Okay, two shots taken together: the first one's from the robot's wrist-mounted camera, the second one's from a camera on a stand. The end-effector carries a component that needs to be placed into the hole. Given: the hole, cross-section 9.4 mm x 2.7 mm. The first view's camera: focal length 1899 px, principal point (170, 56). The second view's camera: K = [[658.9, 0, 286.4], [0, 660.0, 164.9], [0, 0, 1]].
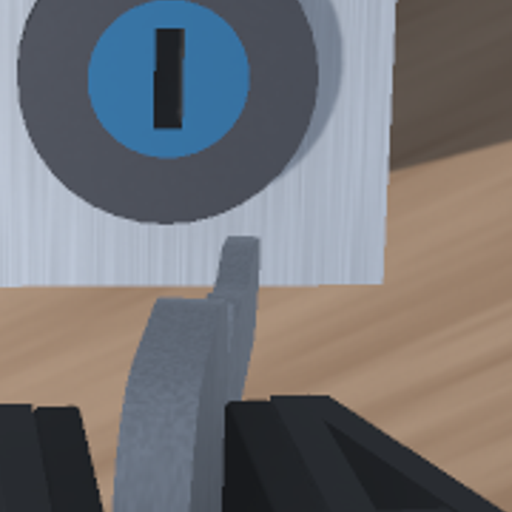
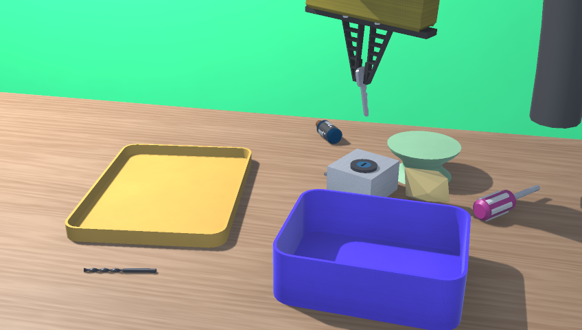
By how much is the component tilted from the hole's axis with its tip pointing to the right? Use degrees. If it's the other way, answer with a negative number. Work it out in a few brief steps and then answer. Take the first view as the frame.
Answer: Tip at (244, 255)
30 mm back along its center line: (196, 443)
If it were straight, that would be at (317, 445)
The difference has a component of 119.5 px to the left
At about 20.54 px/mm, that's 119.5 / 20.54 = 5.8 mm
Its tail end leans asin(5.8 / 30) = 11° that way, so its tip points to the right
Answer: 11
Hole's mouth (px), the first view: (168, 79)
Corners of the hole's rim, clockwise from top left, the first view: (155, 28), (184, 28), (182, 129), (153, 129)
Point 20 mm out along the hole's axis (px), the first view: (188, 132)
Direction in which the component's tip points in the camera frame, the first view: [0.11, -0.20, 0.97]
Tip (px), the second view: (367, 116)
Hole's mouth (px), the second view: (363, 164)
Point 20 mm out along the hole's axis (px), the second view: (364, 146)
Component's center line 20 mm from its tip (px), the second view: (364, 96)
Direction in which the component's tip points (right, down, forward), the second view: [0.15, 0.94, 0.31]
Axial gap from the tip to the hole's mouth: 52.5 mm
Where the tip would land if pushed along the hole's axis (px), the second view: (364, 164)
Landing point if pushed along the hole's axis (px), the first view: (176, 79)
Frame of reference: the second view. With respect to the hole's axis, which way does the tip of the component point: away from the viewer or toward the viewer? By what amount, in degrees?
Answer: 6° toward
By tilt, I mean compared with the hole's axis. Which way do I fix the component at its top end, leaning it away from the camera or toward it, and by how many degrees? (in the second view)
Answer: Toward the camera, 6°
